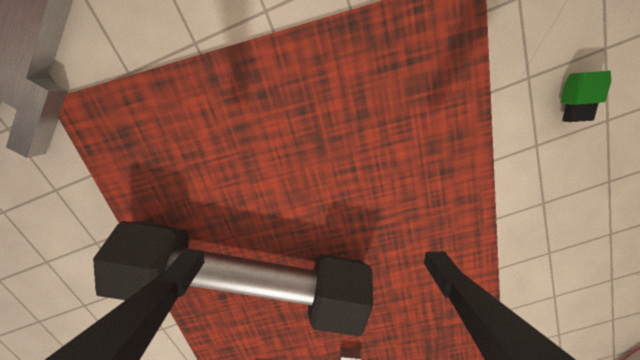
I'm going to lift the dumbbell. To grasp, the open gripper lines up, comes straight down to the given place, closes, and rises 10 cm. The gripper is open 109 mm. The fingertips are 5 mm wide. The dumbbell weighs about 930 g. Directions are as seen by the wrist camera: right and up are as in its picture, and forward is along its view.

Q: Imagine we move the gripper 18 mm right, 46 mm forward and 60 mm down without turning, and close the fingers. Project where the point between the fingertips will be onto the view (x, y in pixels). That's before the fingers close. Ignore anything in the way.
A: (342, 326)

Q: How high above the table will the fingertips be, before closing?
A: 45 mm

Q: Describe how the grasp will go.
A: It slips out of the fingers as they lift.

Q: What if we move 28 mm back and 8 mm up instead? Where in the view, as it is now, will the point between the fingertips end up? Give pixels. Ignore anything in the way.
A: (313, 257)

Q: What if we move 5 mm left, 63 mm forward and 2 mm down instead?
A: (310, 234)

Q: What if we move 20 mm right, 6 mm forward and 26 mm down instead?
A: (353, 302)

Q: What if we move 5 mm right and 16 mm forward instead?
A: (324, 248)

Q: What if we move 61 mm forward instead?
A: (317, 232)

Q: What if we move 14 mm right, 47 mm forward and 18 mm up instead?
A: (337, 210)
